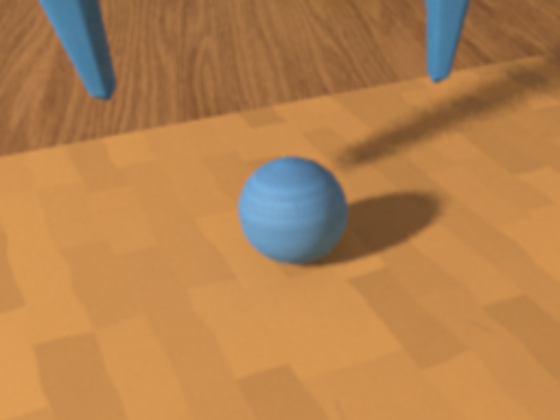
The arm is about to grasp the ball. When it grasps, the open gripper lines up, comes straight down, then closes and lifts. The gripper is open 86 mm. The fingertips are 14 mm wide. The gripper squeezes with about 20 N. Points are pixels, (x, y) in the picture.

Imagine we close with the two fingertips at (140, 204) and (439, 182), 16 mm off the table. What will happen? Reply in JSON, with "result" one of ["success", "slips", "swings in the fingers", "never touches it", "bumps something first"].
{"result": "success"}
